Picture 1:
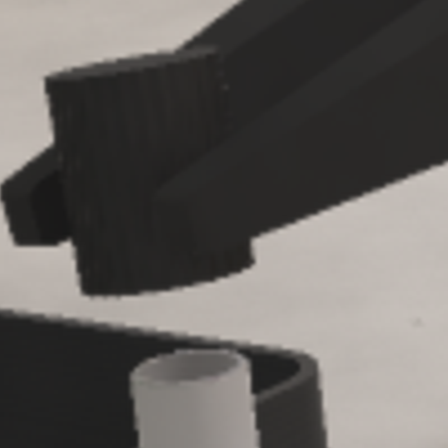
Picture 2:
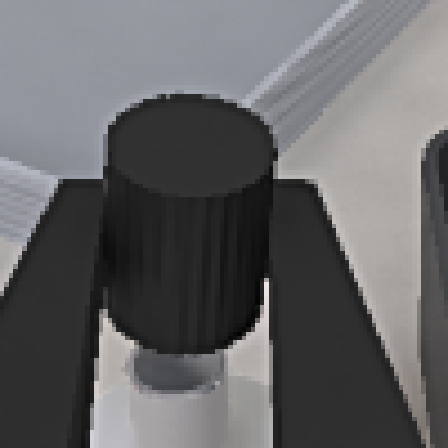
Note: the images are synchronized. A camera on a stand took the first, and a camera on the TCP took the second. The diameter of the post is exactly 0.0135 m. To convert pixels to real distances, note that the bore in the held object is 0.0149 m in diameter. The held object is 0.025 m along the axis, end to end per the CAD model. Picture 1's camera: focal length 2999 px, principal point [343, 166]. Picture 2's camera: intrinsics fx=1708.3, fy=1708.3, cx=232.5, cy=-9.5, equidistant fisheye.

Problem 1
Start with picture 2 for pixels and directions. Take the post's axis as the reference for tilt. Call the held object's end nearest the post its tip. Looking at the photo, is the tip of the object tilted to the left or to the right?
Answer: To the left.

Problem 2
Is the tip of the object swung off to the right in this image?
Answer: No.

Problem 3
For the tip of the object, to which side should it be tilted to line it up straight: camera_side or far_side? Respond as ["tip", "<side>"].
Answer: ["tip", "camera_side"]

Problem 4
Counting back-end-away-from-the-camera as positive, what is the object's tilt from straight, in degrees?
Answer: -3 degrees

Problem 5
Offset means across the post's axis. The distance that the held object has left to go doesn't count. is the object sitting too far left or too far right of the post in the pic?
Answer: too far right
